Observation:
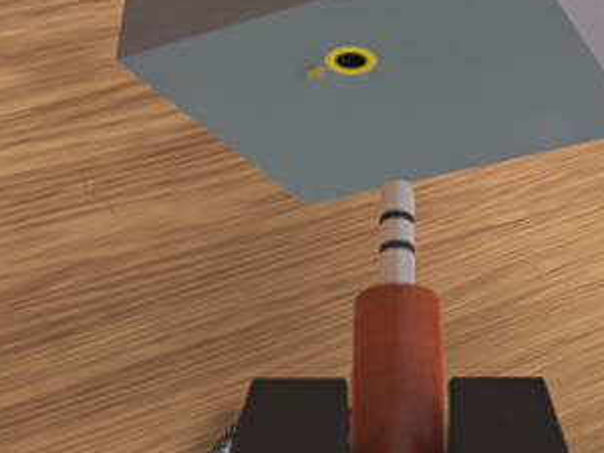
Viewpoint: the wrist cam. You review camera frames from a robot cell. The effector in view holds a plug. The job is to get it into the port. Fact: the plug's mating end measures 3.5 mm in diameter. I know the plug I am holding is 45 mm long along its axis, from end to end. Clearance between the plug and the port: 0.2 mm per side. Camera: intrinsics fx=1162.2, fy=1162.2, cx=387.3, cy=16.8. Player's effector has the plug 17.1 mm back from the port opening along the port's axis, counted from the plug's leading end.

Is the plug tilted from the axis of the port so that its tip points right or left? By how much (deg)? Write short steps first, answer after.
Tip at (396, 185)
20 mm back along its center line: (397, 362)
If it were straight, that would be at (397, 373)
The difference has a component of 0.0 px left
At about 10.47 px/mm, that's 0.0 / 10.47 = 0.0 mm
Its tail end leans asin(0.0 / 20) = 0° that way
Final answer: 0°

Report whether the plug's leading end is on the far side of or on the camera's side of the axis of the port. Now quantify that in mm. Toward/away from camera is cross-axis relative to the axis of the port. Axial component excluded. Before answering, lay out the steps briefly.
Tip at (396, 185), port at (350, 60)
Gap along the axis ≈ 17.1 mm
Pushed straight in, it lands at (396, 49)
Its miss has a component of 11.7 px towards the camera
Scale that way ≈ 4.64 px/mm
Offset = 11.7 / 4.64 = 2.5 mm
Final answer: 2.5 mm to the camera's side

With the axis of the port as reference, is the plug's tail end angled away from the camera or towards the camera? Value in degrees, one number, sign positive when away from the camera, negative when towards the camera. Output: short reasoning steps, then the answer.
Tip at (396, 185)
20 mm back along its center line: (397, 362)
If it were straight, that would be at (397, 373)
The difference has a component of 9.1 px towards the camera
At about 3.28 px/mm, that's 9.1 / 3.28 = 2.8 mm
Its tail end leans asin(2.8 / 20) = 8° that way, so its tip points away from the camera
Final answer: -8
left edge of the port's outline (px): (334, 60)
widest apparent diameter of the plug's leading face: 23 px
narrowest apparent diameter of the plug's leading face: 13 px
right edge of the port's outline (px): (367, 60)
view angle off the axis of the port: 58°
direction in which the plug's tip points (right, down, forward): [0.00, -0.74, 0.67]
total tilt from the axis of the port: 8°
